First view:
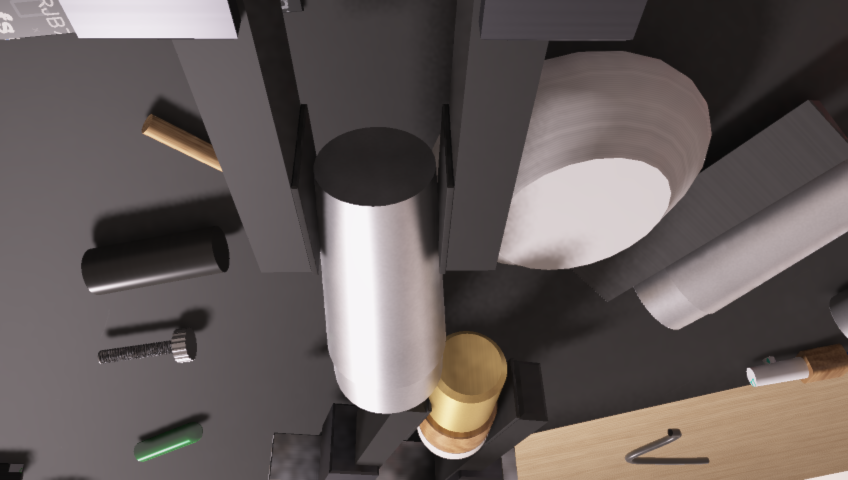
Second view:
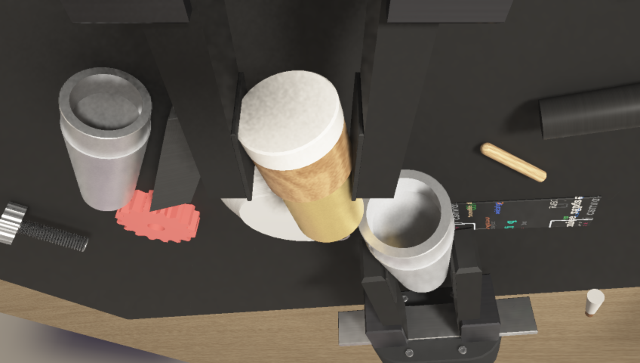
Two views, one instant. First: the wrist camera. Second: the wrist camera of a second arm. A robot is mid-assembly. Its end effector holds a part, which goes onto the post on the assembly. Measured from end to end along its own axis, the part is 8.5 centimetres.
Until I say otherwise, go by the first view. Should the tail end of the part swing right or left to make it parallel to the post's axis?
right
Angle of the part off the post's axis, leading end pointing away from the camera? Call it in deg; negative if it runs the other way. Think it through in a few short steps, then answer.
Leading end at (388, 364)
50 mm back along its center line: (381, 264)
If it were straight, that would be at (390, 286)
The difference has a component of 21.8 px away from the camera
At about 3.28 px/mm, that's 21.8 / 3.28 = 6.6 mm
Its tail end leans asin(6.6 / 50) = 8° that way, so its leading end points towards the camera
=> -8
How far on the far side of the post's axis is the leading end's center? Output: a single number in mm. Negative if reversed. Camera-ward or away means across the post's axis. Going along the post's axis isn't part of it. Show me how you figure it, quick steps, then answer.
The first view: leading end at (388, 364), post at (469, 363)
The second view: leading end at (403, 212), post at (330, 212)
Let g be the gap along the axis, d the offset away from the first view's camera, and s the offset to the right in the first view
s ≈ -26.1 mm
In the first view it looks -7.8 mm out along the axis: 0.41 g + 0.9 d + 0.14 s = -7.8
In the second view it looks 10.4 mm out along the axis: 0.51 g - 0.85 d - 0.15 s = 10.4
Solving: g = 2.9 mm, d = -5.9 mm
=> -5.9
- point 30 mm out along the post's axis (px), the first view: (480, 322)
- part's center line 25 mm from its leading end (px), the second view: (409, 232)
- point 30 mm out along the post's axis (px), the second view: (345, 245)
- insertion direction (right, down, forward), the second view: [-0.23, -0.52, -0.82]
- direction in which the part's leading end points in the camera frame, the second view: [-0.27, -0.39, -0.88]
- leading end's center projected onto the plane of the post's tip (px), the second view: (402, 208)
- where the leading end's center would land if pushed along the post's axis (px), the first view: (388, 367)
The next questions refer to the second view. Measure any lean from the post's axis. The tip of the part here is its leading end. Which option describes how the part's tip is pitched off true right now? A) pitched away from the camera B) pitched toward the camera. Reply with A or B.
B
